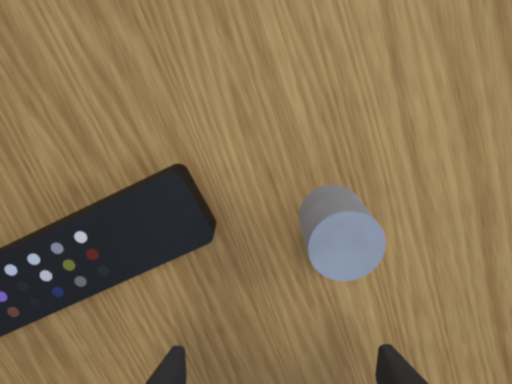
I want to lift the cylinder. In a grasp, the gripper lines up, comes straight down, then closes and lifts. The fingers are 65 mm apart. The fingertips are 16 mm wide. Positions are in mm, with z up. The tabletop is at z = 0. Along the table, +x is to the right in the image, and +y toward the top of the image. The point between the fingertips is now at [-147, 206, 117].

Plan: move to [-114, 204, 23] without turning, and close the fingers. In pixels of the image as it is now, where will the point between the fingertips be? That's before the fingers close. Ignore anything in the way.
[326, 245]

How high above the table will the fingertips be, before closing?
23 mm

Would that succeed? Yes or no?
Yes

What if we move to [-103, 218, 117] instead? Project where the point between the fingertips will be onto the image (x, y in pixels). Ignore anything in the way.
[412, 330]

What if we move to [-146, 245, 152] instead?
[297, 334]
